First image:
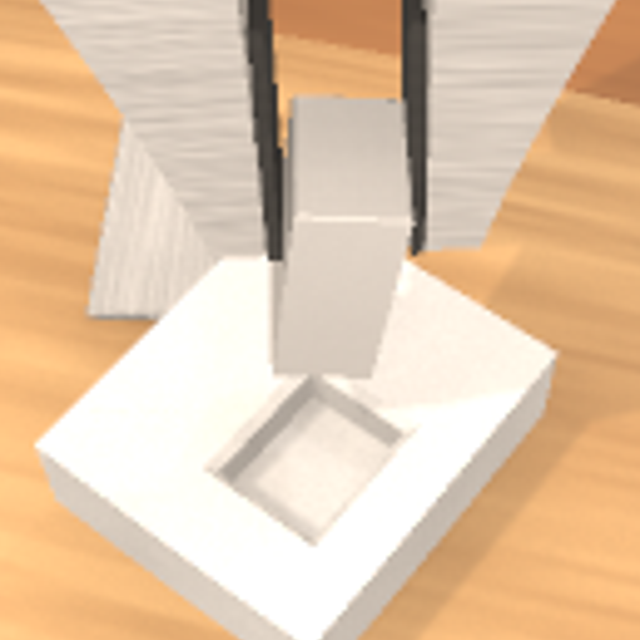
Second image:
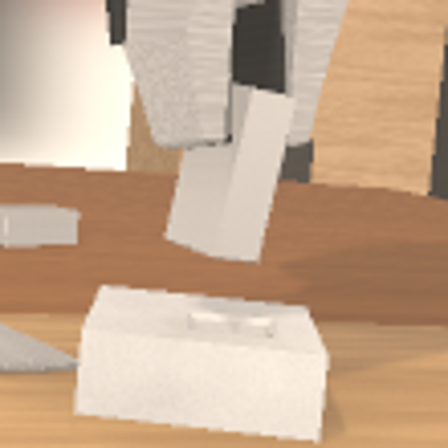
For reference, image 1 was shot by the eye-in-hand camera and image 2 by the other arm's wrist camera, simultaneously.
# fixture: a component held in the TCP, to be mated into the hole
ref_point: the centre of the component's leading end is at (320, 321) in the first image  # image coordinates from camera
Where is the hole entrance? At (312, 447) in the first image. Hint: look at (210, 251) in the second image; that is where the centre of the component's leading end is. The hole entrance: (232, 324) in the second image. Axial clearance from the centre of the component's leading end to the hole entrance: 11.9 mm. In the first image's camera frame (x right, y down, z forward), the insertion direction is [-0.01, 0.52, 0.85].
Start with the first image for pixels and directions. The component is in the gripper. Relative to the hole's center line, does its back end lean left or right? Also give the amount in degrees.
right, 6°
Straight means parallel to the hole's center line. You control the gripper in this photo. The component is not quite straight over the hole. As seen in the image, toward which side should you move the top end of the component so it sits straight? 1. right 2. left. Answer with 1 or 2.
2
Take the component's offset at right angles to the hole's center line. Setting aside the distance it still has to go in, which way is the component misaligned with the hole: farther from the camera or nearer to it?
Farther
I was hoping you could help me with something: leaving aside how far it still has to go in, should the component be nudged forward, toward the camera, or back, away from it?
forward
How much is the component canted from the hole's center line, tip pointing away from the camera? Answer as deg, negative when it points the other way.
5
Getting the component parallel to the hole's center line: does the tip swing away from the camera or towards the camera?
towards
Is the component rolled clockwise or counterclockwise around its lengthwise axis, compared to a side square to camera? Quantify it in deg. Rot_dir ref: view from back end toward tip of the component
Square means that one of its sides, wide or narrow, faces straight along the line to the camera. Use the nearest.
counterclockwise, 10°
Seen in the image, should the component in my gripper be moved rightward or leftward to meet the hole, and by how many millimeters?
Leftward, 1 mm
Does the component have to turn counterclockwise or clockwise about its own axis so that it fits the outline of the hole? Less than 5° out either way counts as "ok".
clockwise
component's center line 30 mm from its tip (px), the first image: (349, 165)
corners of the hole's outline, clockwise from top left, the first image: (312, 366), (405, 427), (312, 533), (217, 466)
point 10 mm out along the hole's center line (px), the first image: (310, 403)
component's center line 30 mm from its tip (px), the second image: (246, 95)
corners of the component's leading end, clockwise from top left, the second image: (164, 239), (207, 244), (257, 263), (213, 257)
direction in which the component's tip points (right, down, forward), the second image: [-0.21, 0.97, 0.10]
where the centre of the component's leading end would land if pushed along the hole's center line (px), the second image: (204, 313)
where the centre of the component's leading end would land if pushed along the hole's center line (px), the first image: (321, 376)
